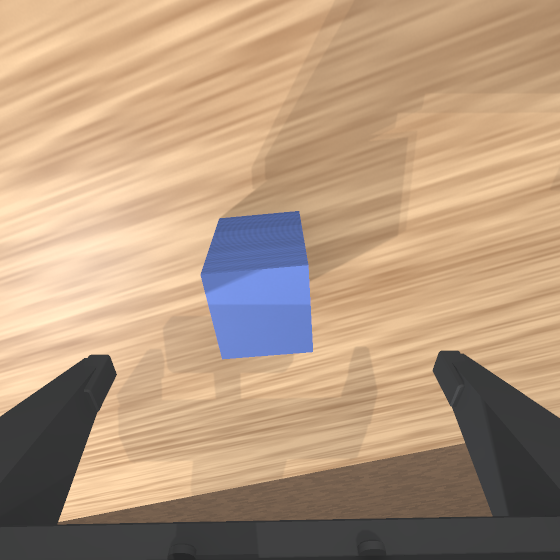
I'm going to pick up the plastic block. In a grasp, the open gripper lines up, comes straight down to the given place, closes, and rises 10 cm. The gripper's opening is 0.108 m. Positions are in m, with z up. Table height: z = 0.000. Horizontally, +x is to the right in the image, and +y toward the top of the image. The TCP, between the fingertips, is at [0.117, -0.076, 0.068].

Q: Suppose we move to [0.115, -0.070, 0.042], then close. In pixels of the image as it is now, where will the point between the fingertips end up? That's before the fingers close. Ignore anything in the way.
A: [269, 303]

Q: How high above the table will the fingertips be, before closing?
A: 0.042 m

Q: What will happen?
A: It's held firmly, and lifts cleanly.
